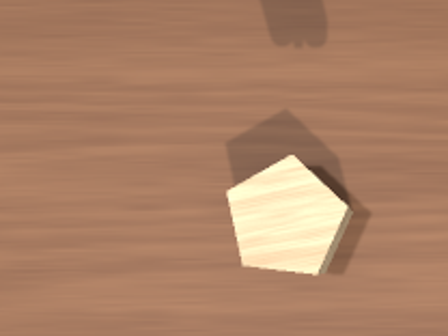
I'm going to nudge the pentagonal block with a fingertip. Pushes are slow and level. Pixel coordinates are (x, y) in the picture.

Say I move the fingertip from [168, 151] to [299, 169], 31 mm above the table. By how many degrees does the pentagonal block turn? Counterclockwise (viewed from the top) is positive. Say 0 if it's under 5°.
-28

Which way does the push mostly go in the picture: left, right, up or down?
right
